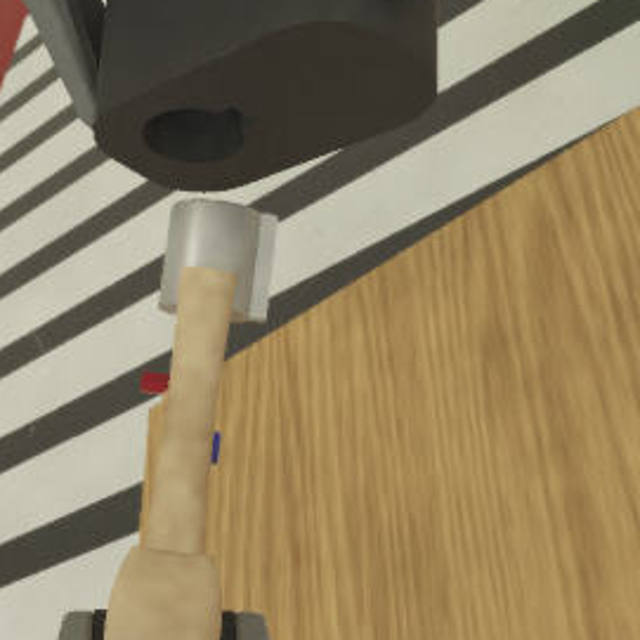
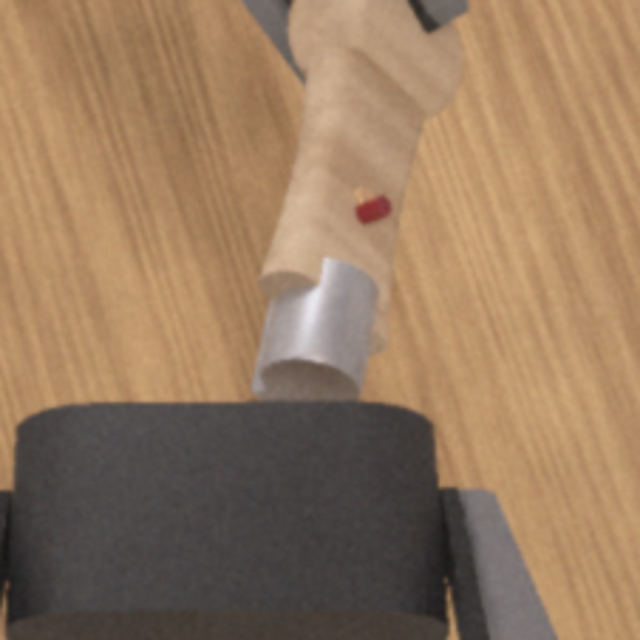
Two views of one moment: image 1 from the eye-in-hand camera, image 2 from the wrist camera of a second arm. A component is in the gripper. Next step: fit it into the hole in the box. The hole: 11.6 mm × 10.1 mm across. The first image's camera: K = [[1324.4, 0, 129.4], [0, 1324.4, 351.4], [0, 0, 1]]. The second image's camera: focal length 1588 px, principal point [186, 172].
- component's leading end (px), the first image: [217, 210]
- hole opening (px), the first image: [193, 136]
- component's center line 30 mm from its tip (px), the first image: [178, 515]
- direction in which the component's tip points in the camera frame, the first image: [0.13, -0.98, 0.13]
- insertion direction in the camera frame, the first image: [0.08, -0.93, 0.37]
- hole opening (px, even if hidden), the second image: [314, 439]
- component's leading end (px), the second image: [309, 385]
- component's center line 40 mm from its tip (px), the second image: [376, 44]
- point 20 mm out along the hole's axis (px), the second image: [305, 221]
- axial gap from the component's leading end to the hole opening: 6.3 mm
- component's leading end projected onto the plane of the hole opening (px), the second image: [312, 456]
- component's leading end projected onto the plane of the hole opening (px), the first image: [220, 154]

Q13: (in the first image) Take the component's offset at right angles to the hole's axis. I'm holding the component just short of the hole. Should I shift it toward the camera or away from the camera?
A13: I should shift it toward the camera.

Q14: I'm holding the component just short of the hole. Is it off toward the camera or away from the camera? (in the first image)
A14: It's off away from the camera.

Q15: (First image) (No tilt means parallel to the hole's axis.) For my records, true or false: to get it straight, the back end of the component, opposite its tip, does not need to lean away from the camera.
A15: True

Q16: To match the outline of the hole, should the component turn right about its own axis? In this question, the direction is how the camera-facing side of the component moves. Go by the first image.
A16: no

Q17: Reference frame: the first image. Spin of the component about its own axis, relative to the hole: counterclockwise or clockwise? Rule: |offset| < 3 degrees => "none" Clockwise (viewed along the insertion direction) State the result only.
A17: clockwise

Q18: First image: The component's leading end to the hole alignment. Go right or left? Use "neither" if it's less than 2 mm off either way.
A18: left

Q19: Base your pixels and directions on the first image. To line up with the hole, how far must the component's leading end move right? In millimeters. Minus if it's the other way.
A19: -2.9

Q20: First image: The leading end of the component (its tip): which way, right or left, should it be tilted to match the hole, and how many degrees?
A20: Left, 3.3°
